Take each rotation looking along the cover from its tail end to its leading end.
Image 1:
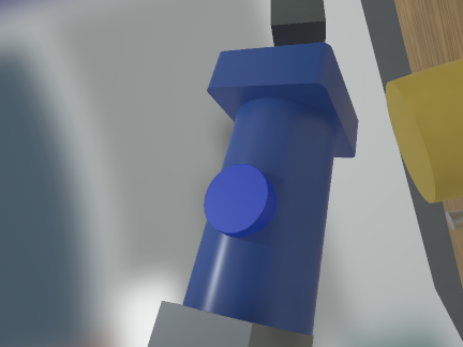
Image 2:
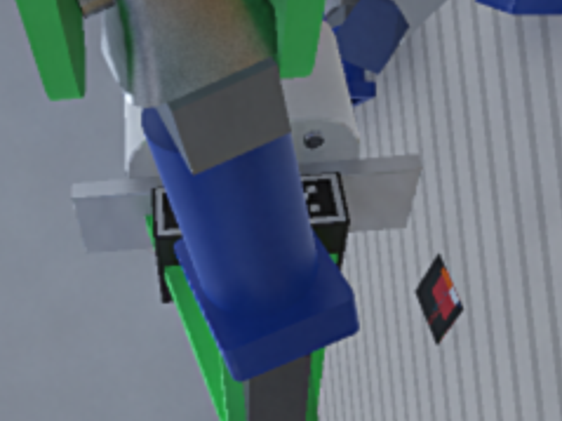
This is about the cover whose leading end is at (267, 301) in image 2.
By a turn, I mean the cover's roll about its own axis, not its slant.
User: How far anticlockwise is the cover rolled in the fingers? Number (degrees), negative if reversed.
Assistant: 15
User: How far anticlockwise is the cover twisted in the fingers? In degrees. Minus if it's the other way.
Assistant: 15
